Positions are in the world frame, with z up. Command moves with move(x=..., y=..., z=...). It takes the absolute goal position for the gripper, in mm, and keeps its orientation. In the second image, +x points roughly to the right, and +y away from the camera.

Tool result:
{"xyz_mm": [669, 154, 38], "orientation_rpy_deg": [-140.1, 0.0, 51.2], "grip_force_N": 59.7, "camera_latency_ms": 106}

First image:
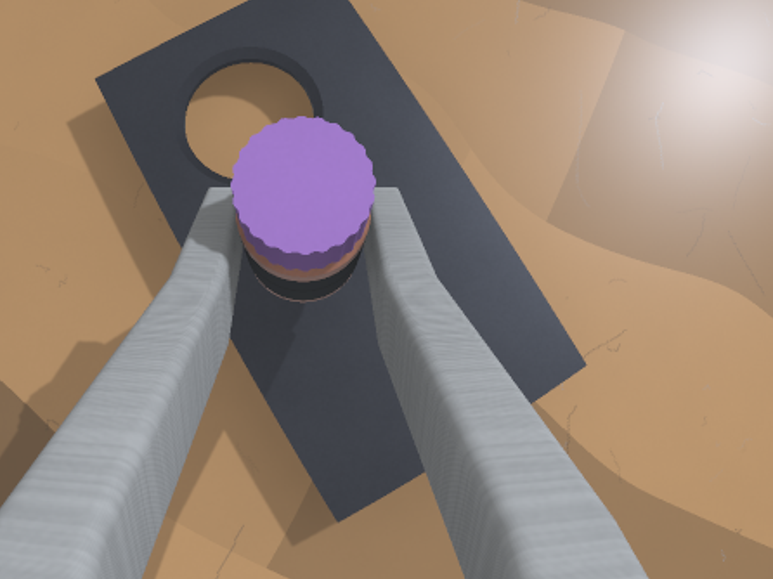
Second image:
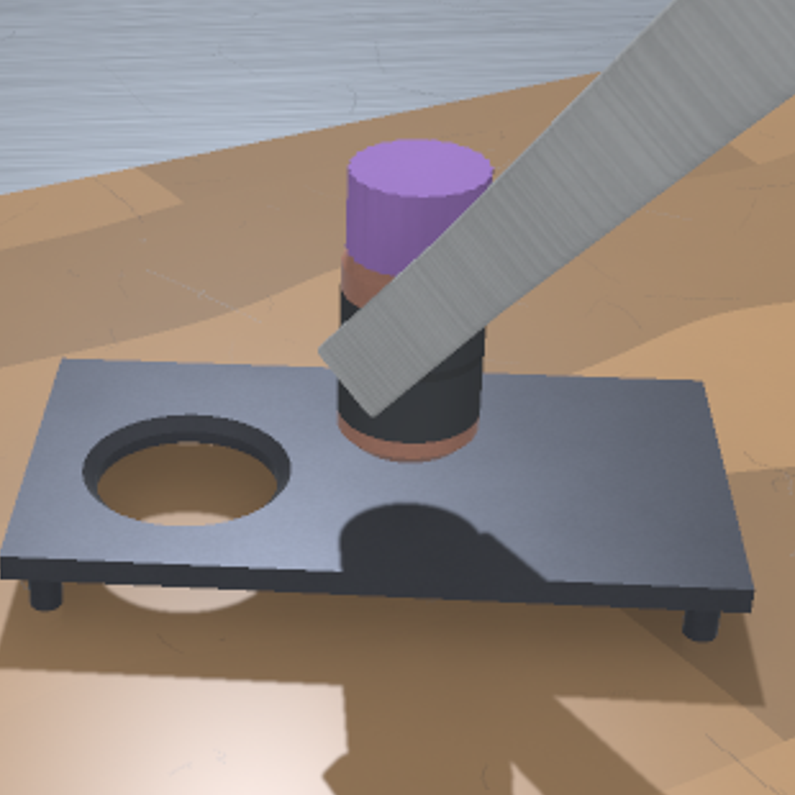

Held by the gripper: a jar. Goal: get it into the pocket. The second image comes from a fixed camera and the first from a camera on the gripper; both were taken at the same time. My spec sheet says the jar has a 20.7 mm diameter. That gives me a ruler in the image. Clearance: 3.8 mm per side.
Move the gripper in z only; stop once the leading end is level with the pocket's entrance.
move(x=669, y=154, z=27)
